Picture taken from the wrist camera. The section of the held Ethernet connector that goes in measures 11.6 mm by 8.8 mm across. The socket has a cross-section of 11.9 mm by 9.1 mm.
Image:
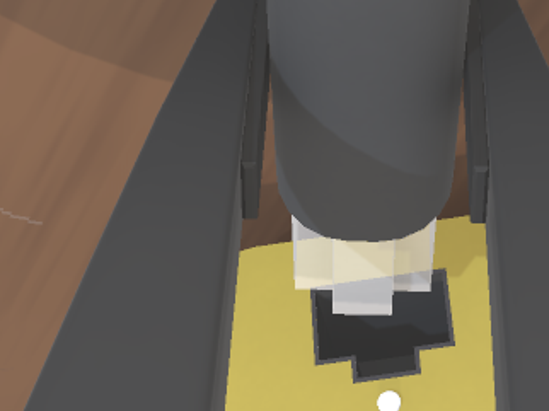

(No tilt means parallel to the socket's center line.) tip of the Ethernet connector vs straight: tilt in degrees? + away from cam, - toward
+5°
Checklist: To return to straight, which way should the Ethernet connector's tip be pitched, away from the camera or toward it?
The tip should be pitched 5° toward the camera.
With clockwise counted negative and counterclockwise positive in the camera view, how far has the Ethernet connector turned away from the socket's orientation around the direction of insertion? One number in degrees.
-6°
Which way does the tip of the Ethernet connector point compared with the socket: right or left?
Left
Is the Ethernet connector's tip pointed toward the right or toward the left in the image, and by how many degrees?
Toward the left, 8°
